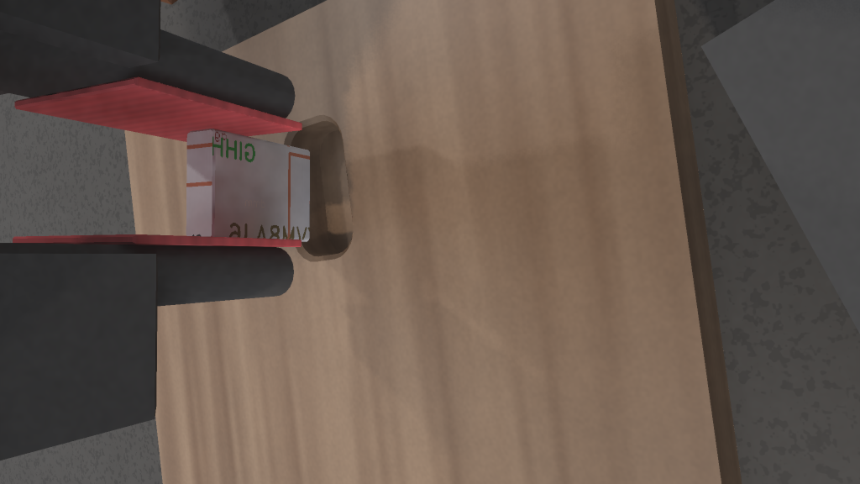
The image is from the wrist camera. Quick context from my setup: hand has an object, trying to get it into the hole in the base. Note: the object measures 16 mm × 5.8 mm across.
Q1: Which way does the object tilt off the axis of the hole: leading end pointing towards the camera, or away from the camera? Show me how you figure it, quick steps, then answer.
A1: If it were straight, the object would be seen about 48° from end-on
It's seen about 40° from end-on
Its tail end leans 48 - 40 = 8° towards the camera, so its leading end points away from the camera
Answer: Away
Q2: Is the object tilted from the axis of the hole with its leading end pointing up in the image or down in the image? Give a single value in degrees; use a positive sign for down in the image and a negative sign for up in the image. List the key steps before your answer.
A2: Leading end at [297, 196]
20 mm back along its center line: [208, 185]
If it were straight, that would be at [196, 194]
The difference has a component of 9.4 px up in the image
At about 6.75 px/mm, that's 9.4 / 6.75 = 1.4 mm
Its tail end leans asin(1.4 / 20) = 4° that way, so its leading end points down in the image
Answer: 4
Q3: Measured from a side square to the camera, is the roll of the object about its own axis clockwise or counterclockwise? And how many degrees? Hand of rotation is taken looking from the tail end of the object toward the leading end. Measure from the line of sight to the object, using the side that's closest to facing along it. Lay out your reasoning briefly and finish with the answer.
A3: Across its leading end, its midline runs from [297, 241] to [297, 151]
Square to the camera, that would run from [292, 241] to [302, 150]
So it's rolled about 8° counterclockwise
Answer: 8 deg counterclockwise
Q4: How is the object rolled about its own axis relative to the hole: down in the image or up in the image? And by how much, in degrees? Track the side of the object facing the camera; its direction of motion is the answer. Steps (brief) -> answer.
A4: Across its leading end, its midline runs from [297, 241] to [297, 151]
Matched to the hole, that would run from [301, 241] to [293, 151]
So it's rolled about 7° down in the image
Answer: 7 deg down
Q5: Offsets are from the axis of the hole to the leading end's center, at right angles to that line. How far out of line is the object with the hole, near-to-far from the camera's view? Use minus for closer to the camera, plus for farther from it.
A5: +0.9 mm
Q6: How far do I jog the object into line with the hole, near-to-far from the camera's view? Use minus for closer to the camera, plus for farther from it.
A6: -0.9 mm
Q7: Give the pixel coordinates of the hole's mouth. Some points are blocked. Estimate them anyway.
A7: [316, 189]
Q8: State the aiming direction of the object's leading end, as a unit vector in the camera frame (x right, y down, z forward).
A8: [0.47, 0.02, 0.88]
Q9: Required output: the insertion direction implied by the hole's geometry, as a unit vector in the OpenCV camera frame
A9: [0.59, -0.04, 0.81]
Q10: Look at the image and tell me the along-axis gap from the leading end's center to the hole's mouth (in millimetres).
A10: 3.7
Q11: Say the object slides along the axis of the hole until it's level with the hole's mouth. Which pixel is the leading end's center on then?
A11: [313, 196]
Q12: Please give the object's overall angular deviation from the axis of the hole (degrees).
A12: 8
